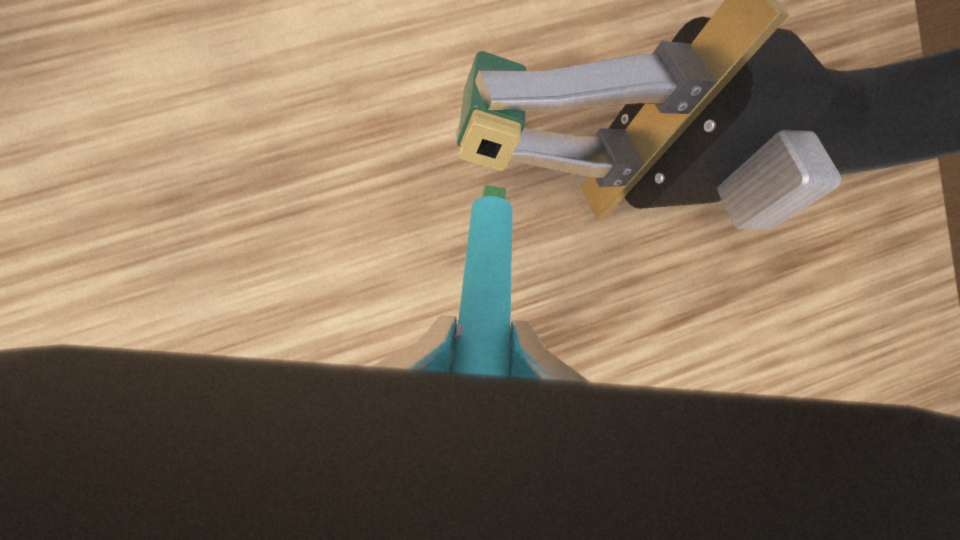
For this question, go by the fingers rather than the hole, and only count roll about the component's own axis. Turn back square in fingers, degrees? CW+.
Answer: -10.3°
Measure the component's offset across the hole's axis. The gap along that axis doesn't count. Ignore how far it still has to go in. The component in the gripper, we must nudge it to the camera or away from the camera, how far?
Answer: Away from the camera, 6 mm.
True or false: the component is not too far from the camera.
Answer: True
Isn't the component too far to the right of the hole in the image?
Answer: Yes
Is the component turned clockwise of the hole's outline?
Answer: No.
